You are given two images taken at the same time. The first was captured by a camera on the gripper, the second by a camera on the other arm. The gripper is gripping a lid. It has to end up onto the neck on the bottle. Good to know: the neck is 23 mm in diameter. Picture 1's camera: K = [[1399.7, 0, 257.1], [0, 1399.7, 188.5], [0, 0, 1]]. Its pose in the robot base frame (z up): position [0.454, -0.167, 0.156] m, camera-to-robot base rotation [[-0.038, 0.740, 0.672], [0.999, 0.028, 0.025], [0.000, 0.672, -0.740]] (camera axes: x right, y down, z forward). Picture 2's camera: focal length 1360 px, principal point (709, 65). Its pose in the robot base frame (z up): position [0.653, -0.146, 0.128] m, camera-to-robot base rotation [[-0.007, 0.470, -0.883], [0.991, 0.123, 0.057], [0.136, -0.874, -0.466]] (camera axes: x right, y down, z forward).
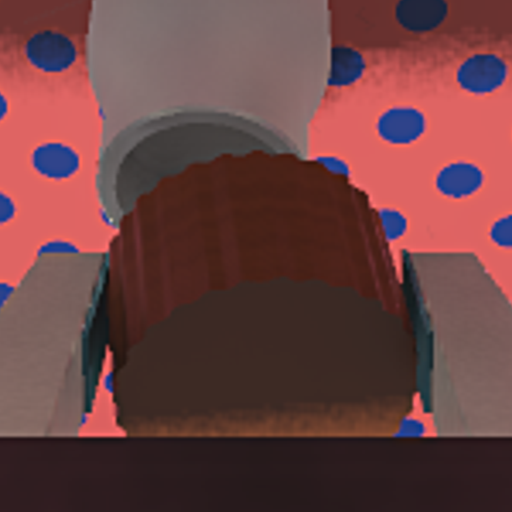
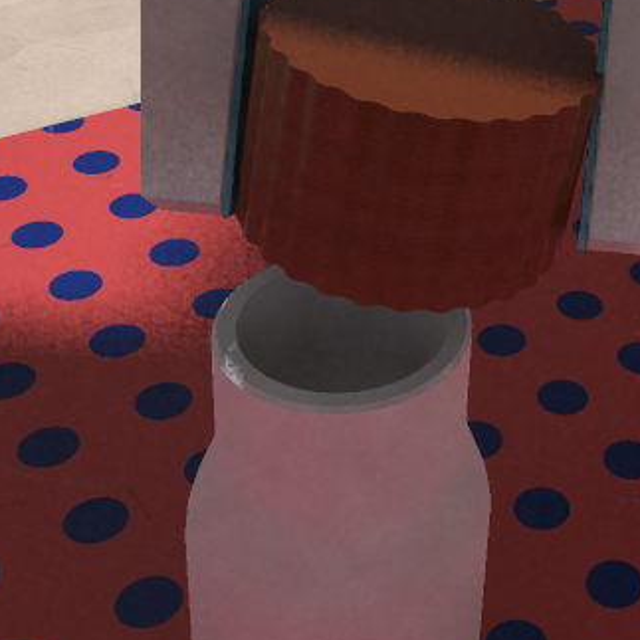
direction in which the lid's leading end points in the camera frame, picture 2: [-0.25, 0.88, 0.40]
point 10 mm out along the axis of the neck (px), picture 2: (346, 232)

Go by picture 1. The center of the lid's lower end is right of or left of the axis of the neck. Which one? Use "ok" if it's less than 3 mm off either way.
right

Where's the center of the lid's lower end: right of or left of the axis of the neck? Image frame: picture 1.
right

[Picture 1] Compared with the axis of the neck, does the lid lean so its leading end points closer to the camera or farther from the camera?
farther

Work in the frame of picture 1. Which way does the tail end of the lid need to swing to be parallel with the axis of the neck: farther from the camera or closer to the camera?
farther
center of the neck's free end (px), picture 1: (203, 190)

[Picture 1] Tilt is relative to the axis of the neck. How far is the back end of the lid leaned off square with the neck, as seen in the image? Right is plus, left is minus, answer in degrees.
7°

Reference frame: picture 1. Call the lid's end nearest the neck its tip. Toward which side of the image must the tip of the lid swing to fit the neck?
Right
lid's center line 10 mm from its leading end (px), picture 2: (422, 116)
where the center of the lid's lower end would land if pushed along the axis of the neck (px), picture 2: (399, 319)
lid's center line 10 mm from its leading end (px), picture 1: (259, 333)
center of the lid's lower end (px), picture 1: (247, 263)
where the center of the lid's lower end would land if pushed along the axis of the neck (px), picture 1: (248, 184)
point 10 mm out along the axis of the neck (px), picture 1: (200, 257)
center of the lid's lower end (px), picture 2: (403, 214)

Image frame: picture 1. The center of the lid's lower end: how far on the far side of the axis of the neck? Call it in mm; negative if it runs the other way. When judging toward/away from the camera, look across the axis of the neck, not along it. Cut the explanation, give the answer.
-1

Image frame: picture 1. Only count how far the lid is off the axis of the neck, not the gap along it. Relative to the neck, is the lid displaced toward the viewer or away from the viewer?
Toward the viewer
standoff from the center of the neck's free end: 12 mm
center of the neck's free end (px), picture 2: (344, 321)
